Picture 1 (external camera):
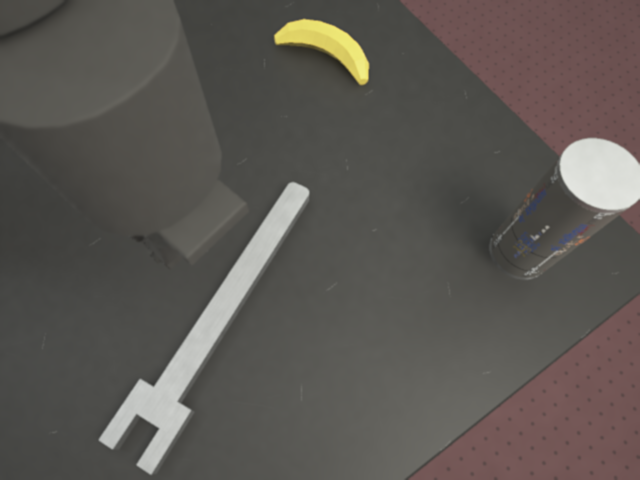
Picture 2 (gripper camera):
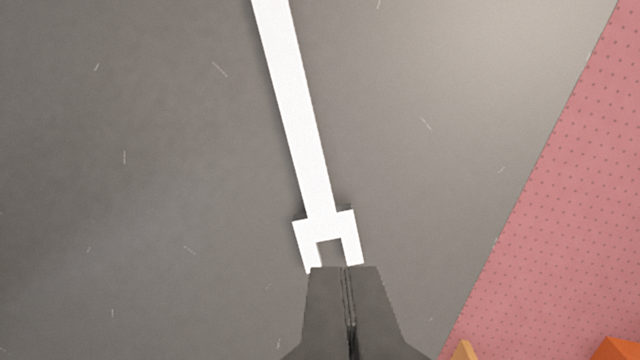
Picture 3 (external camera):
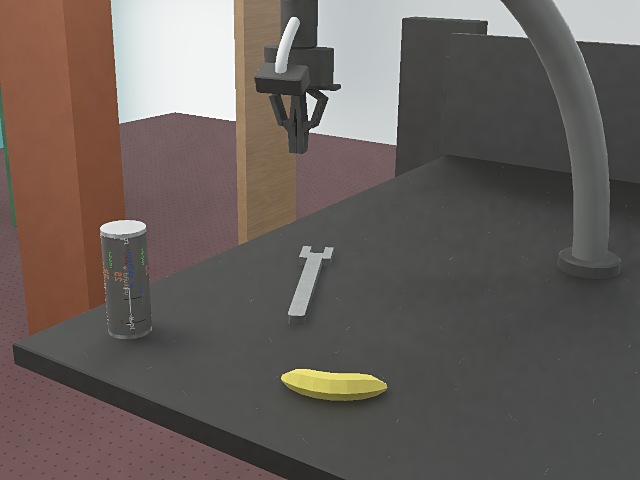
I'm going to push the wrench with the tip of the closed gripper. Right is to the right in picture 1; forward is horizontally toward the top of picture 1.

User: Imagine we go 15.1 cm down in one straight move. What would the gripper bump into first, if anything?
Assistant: Nothing
